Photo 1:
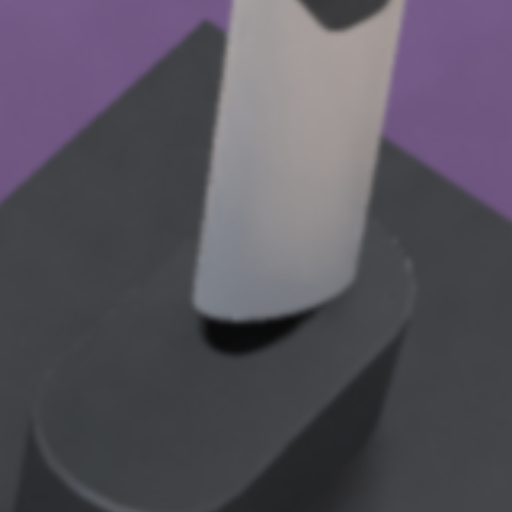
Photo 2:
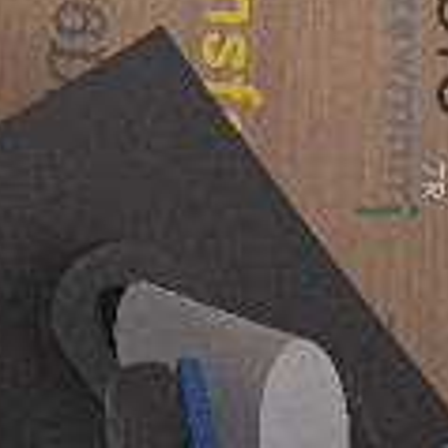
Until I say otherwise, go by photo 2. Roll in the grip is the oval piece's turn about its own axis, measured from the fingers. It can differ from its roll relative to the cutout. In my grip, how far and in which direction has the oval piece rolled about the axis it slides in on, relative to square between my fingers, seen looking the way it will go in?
9° counterclockwise
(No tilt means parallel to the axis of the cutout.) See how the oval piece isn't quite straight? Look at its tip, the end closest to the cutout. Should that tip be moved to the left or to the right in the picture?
Left
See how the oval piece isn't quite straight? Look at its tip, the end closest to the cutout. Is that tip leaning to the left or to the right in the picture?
Right
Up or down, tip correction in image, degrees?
Down 2°
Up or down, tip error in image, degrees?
Up 2°
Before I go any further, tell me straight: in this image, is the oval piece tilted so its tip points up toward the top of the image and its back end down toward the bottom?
Yes
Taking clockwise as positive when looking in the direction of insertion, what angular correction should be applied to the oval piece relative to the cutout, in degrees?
-32°
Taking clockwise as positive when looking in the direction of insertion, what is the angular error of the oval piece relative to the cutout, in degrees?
32°
